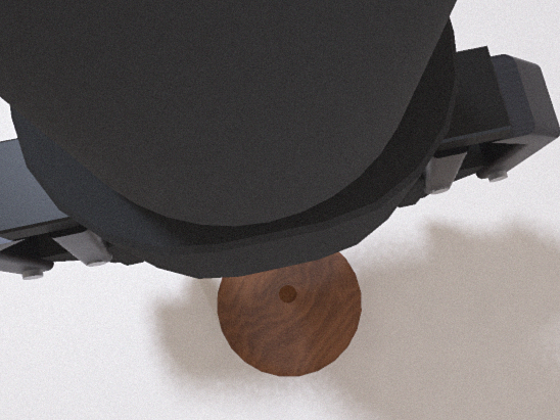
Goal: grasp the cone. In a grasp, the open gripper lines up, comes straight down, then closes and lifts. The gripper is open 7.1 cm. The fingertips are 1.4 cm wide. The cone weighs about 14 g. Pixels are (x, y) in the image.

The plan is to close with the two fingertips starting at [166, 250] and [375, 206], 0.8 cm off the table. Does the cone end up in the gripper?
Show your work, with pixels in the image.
Way in: clear.
The fingers overlap it by 0.2 cm from their tips.
They meet a corner or a slope.
That's too steep for friction to hold.
Answer: No.
